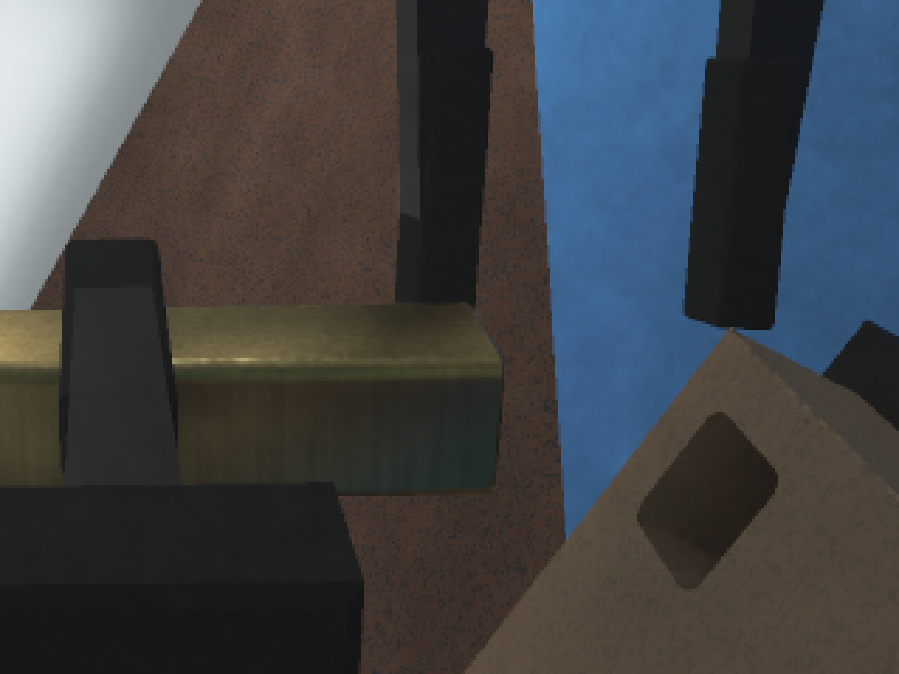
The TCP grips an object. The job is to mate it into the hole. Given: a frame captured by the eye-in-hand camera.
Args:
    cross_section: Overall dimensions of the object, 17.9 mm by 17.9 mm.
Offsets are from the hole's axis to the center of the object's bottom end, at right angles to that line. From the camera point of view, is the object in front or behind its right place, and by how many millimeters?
In front, 2.5 mm

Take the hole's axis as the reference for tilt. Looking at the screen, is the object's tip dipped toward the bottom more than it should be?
No

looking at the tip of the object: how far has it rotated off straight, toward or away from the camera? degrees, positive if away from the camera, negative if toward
-10°

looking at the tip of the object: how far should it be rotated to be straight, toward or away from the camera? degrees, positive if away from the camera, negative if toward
+10°

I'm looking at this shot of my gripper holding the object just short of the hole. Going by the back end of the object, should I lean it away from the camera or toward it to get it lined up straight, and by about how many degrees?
Toward the camera, 10°

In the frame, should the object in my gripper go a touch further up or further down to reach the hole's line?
up

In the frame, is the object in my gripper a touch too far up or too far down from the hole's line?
down
